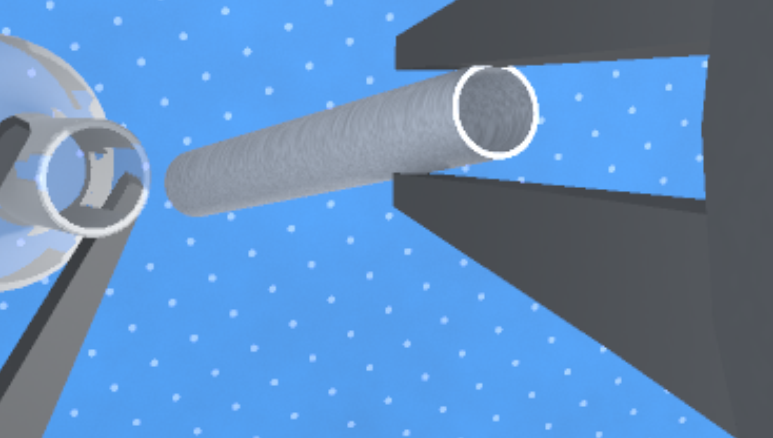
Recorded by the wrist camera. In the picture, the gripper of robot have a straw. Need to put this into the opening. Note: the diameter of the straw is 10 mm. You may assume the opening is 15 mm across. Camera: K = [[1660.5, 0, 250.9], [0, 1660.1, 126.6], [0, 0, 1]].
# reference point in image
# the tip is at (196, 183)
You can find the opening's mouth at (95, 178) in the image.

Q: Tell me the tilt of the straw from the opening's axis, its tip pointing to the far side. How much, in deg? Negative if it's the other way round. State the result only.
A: 1
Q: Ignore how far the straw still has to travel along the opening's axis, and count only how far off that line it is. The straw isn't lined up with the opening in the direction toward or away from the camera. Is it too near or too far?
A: Too far
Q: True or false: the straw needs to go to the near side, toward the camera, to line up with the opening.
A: True
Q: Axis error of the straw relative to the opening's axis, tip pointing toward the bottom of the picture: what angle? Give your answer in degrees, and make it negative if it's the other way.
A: 7
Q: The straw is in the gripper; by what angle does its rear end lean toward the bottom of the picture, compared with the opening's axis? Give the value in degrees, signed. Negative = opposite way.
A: -7
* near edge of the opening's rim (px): (46, 171)
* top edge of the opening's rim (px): (102, 127)
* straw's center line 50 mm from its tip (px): (338, 148)
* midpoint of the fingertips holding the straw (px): (412, 121)
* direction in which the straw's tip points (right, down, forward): [-0.38, 0.12, 0.92]
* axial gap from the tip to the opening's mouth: 0.8 mm
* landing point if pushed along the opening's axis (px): (194, 183)
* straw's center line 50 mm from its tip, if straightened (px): (340, 201)
